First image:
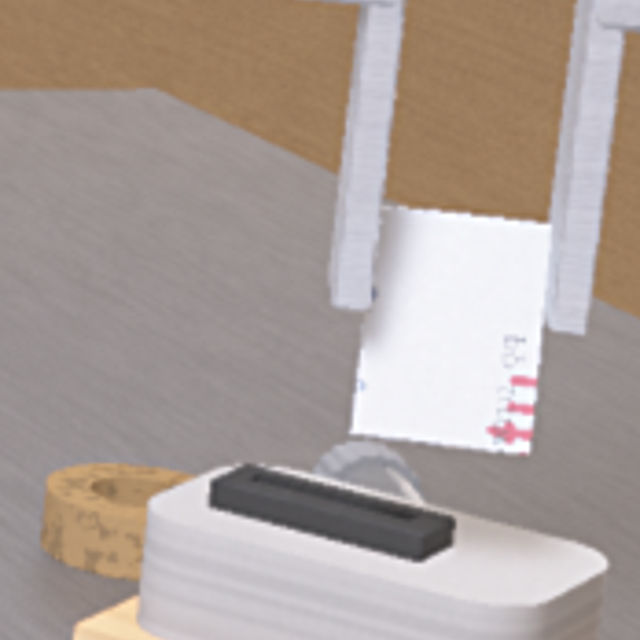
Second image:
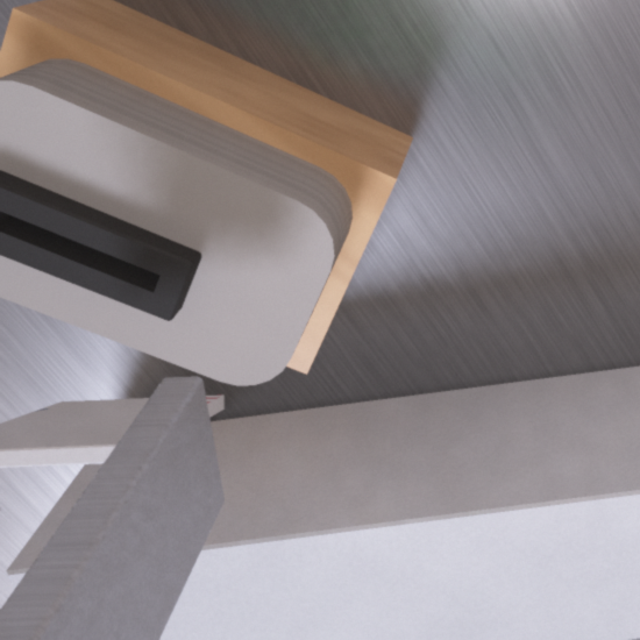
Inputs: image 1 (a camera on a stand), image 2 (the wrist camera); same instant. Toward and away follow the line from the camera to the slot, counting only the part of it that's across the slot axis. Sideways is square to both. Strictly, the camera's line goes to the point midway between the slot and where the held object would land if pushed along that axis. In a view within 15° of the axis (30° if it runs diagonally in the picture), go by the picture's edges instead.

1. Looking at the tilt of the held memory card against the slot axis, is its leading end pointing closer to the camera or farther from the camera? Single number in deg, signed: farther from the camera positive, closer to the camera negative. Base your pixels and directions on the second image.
17
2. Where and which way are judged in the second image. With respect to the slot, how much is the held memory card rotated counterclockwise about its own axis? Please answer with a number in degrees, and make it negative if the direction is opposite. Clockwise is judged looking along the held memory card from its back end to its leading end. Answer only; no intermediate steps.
28
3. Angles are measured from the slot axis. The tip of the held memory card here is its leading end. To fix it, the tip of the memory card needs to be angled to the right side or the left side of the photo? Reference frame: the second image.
It needs to be angled to the left side.
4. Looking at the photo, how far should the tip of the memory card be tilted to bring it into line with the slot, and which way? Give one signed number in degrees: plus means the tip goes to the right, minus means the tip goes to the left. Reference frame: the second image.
-15°
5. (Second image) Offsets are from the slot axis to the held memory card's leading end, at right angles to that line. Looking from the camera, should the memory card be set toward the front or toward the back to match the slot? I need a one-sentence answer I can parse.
It should be set toward the front.
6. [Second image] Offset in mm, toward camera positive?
-4.3 mm
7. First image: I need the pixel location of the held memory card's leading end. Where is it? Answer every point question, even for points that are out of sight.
(439, 444)
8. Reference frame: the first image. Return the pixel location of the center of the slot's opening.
(332, 497)
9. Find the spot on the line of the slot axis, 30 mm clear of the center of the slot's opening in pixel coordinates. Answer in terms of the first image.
(356, 294)
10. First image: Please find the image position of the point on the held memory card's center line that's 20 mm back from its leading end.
(454, 301)
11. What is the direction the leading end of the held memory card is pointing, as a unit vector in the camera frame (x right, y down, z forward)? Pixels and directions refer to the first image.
[-0.13, 0.98, -0.17]
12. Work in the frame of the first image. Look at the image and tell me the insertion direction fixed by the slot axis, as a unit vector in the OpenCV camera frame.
[-0.08, 0.97, 0.22]
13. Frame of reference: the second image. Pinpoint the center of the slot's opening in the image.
(78, 252)
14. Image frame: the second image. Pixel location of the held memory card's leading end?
(143, 405)
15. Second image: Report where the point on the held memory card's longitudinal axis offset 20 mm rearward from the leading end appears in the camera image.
(77, 434)
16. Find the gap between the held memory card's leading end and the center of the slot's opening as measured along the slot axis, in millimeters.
14.8
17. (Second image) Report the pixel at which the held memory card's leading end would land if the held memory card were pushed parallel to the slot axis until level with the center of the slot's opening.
(178, 355)
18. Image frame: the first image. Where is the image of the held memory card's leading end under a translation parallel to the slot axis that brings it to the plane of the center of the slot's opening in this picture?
(427, 547)
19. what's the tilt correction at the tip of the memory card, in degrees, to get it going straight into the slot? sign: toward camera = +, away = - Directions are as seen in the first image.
-22°
